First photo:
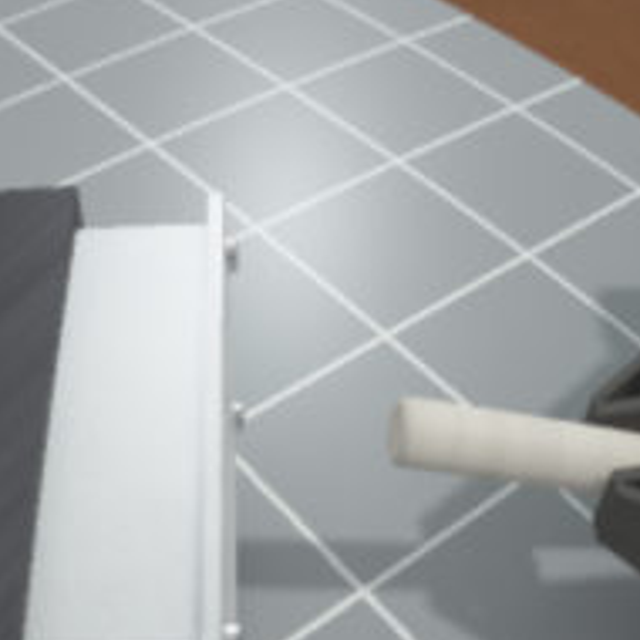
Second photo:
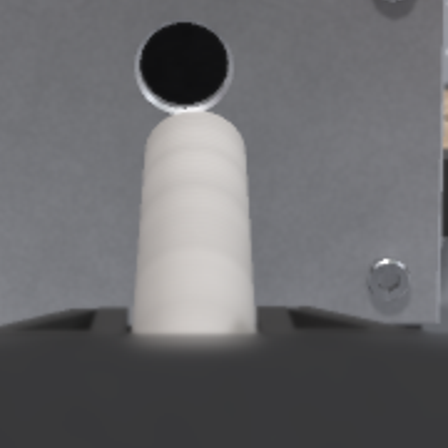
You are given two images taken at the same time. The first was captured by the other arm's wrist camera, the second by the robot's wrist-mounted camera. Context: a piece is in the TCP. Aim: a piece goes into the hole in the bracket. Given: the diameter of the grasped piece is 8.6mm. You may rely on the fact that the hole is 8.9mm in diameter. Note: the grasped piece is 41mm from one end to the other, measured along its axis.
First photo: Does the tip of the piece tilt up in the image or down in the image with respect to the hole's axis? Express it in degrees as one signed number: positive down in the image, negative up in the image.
-8.6

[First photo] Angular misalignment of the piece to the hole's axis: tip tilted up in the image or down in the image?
Up

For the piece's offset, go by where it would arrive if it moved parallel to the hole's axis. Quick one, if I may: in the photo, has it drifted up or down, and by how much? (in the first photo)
Down, 0.6 mm

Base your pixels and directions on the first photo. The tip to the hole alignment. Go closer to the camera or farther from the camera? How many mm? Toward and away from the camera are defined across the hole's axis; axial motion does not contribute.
Closer, 2.2 mm

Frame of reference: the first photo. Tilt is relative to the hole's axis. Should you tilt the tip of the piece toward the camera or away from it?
away

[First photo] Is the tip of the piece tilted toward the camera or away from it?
toward
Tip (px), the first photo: (395, 430)
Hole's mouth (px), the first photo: (229, 428)
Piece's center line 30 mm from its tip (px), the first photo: (614, 464)
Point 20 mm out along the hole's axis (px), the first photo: (399, 425)
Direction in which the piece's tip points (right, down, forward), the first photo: [-0.98, -0.12, -0.15]
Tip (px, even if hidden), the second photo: (195, 150)
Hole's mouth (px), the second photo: (184, 67)
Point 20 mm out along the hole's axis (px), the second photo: (183, 127)
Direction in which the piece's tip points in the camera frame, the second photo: [0.02, -0.39, 0.92]
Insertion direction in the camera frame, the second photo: [0.01, -0.18, 0.98]
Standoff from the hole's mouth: 19.8 mm
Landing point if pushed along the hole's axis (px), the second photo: (193, 87)
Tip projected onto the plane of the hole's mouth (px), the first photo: (230, 433)

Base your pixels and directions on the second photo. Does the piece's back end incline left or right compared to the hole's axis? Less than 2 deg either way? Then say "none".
none
